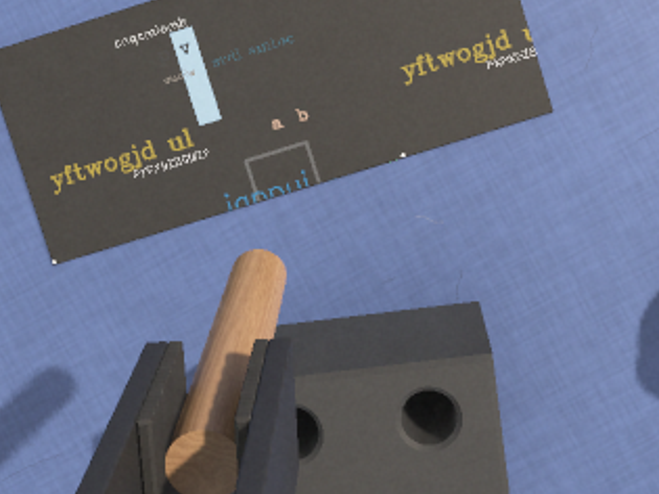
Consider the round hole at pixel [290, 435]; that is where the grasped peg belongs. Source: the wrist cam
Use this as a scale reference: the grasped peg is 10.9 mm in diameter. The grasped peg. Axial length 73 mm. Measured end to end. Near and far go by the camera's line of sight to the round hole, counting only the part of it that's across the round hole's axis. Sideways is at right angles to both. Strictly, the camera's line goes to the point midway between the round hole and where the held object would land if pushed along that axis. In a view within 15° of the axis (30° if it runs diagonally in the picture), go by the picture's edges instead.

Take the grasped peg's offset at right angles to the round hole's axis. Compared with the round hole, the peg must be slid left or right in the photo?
Right
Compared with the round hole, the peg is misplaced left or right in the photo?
Left
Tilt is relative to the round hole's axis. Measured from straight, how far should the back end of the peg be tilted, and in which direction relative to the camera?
9°, toward the camera
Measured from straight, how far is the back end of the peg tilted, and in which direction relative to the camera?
9°, away from the camera
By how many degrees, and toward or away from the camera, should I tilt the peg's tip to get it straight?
9 degrees, away from the camera.
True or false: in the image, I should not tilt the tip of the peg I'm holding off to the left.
True
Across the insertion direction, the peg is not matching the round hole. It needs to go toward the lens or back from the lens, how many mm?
Back from the lens, 36.7 mm.
